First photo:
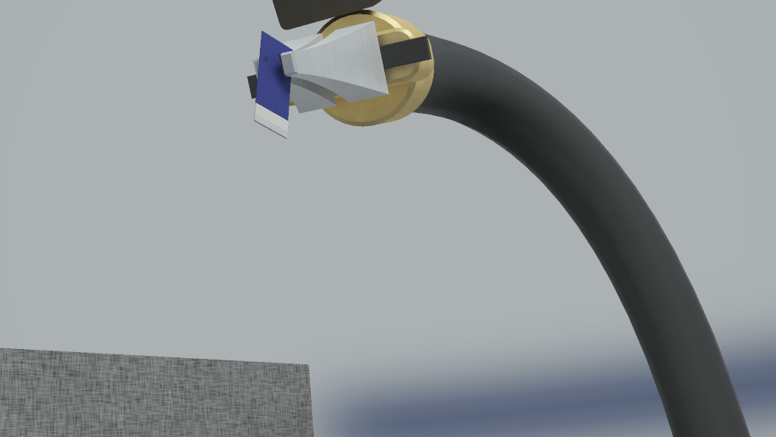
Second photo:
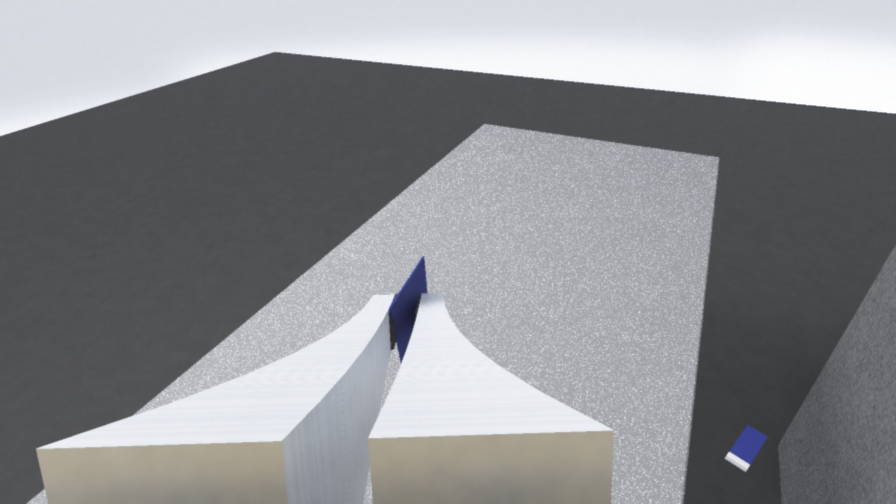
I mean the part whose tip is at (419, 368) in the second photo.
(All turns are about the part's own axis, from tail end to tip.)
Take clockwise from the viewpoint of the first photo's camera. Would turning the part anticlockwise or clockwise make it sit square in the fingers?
Clockwise
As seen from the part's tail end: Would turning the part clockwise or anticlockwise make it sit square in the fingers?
Anticlockwise
